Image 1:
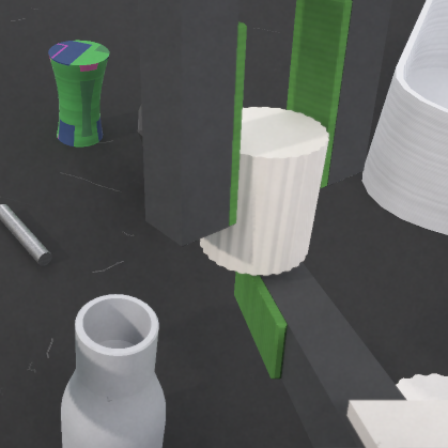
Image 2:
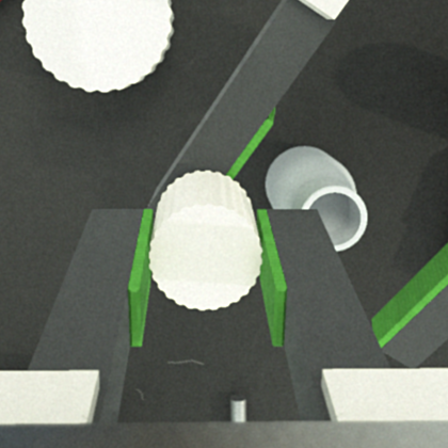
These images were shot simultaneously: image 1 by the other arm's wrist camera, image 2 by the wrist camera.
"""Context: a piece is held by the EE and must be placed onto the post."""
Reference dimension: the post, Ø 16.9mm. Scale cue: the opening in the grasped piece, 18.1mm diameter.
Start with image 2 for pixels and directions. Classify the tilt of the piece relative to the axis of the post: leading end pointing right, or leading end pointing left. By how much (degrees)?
0°

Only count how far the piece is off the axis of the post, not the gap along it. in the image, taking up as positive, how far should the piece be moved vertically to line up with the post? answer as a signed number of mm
-3 mm

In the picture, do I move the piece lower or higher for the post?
Move it lower in the picture.

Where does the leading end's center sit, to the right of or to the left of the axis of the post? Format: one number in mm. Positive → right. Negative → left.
-32

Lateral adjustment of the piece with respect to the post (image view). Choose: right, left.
Right

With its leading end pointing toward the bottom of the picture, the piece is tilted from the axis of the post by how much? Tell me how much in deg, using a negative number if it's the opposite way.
-5

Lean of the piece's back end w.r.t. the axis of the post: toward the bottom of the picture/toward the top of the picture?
Down
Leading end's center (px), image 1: [253, 242]
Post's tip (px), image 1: [117, 322]
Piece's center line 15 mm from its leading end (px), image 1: [260, 181]
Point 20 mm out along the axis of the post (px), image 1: [120, 246]
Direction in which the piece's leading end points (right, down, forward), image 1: [0.01, 0.82, 0.57]
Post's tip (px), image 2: [333, 219]
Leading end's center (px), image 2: [204, 217]
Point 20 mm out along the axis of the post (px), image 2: [351, 240]
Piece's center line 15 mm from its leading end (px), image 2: [205, 239]
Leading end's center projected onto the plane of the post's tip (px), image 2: [204, 208]
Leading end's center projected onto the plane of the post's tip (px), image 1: [246, 273]

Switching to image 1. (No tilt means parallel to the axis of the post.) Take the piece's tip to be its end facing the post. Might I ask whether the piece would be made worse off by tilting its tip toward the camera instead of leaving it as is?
Yes

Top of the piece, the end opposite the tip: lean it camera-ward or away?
Camera-ward
